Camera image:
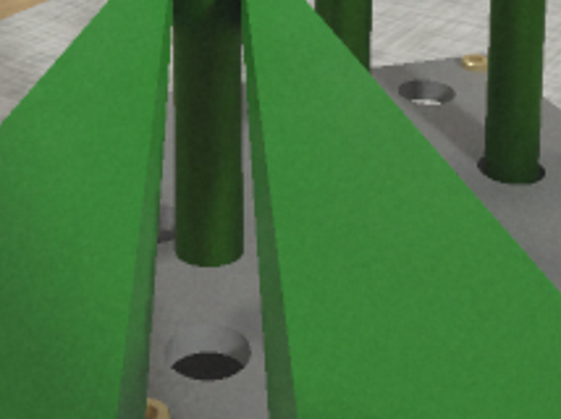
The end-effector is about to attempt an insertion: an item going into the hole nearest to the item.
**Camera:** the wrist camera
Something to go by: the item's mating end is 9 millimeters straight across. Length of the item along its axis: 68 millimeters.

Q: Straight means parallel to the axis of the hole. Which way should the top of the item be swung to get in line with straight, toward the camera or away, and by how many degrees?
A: Toward the camera, 6°
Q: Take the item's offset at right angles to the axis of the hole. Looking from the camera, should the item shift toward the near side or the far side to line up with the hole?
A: Near side
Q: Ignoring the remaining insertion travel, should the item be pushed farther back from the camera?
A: No.
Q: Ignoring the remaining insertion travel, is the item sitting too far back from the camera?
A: Yes.
